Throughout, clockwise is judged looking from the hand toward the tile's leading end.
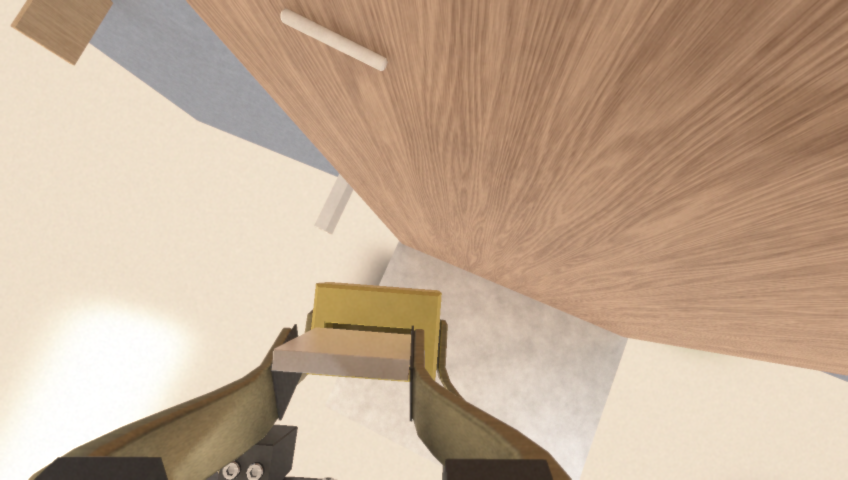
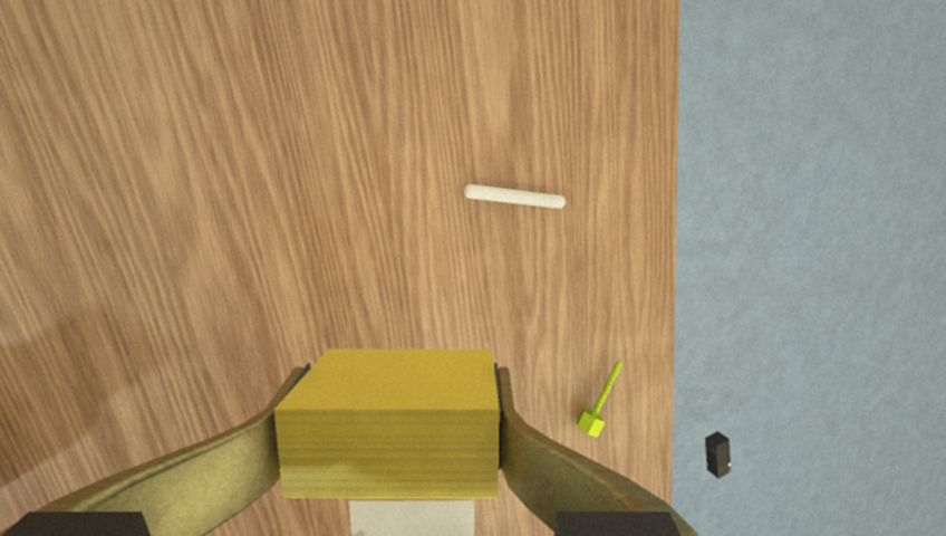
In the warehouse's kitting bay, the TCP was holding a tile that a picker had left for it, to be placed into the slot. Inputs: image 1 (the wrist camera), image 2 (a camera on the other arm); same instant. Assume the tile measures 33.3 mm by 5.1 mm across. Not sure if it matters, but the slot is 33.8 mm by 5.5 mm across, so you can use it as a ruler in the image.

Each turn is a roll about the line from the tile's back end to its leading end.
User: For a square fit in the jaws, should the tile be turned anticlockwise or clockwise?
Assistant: anticlockwise

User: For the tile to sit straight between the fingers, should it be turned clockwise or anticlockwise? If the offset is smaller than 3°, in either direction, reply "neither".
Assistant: anticlockwise
